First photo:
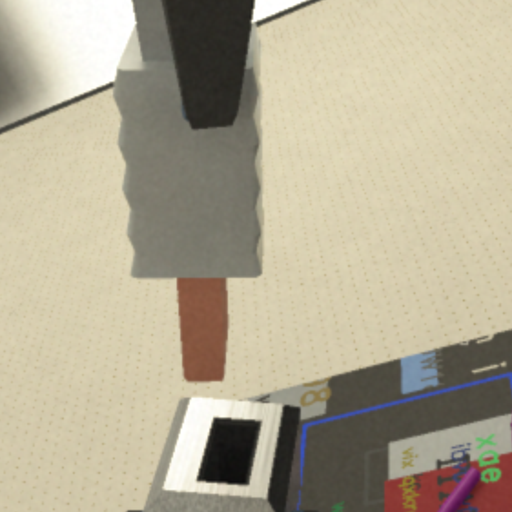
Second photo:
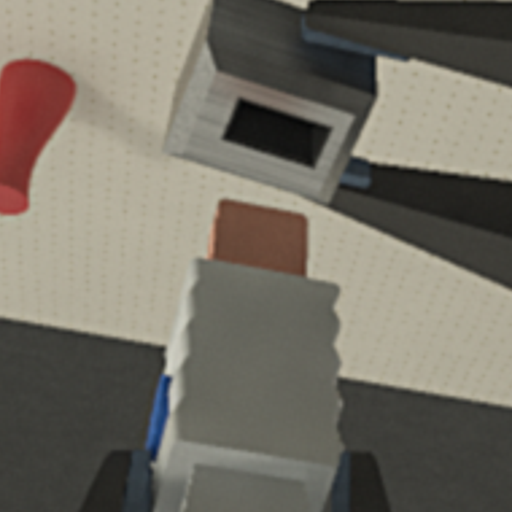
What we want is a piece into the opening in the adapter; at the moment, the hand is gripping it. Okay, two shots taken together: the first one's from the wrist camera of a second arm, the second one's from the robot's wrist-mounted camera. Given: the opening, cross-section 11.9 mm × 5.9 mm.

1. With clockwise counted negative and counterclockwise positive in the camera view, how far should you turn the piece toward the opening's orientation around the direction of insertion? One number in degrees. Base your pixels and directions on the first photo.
-7°
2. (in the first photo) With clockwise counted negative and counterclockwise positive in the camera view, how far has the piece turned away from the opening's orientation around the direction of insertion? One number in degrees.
+7°
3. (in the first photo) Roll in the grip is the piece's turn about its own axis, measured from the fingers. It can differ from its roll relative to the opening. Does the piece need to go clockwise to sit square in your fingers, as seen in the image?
No
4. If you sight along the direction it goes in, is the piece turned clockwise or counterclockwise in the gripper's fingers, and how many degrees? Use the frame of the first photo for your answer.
Clockwise, 14 degrees
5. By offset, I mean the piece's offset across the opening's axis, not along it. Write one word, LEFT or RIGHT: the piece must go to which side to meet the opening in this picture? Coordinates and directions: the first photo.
RIGHT
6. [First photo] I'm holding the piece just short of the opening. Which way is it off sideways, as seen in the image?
Left.
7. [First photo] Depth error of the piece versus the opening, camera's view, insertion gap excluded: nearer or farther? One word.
farther
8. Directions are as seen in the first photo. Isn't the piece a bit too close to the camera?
No
